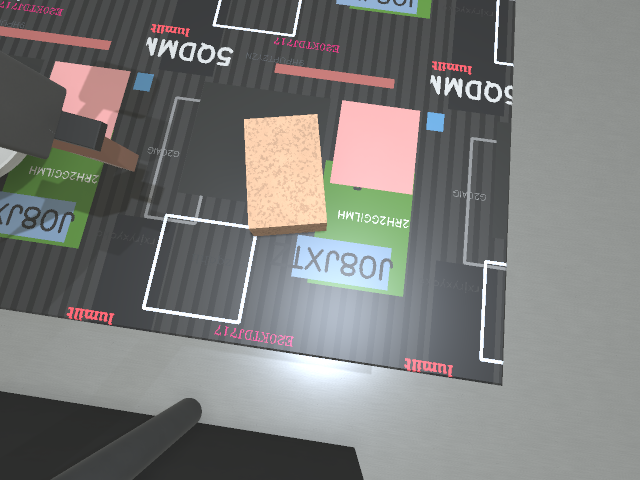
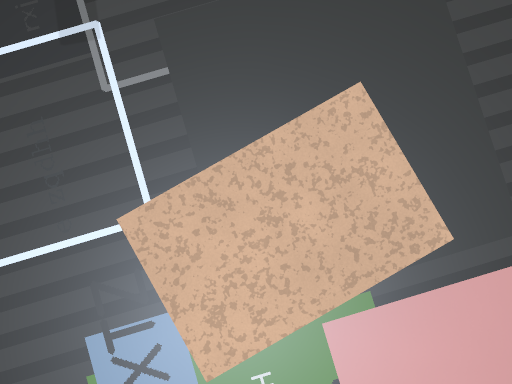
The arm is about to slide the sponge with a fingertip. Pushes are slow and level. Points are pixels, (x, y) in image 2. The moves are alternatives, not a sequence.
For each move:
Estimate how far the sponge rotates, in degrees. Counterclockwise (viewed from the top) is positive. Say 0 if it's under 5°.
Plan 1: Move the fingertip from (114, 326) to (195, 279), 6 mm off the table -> 0
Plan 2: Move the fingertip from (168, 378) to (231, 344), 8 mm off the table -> 8
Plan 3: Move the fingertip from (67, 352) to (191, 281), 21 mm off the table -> 0
